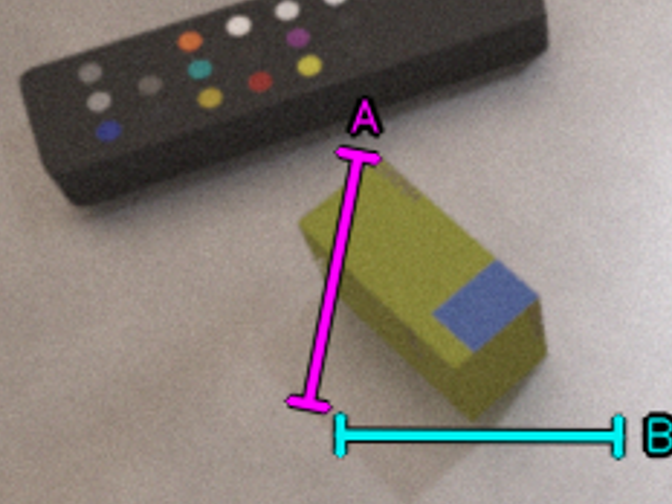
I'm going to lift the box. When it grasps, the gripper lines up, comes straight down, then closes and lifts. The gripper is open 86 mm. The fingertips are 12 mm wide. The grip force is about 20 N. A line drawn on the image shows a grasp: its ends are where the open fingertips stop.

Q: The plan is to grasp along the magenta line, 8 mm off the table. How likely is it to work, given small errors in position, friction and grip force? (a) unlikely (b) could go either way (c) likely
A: a
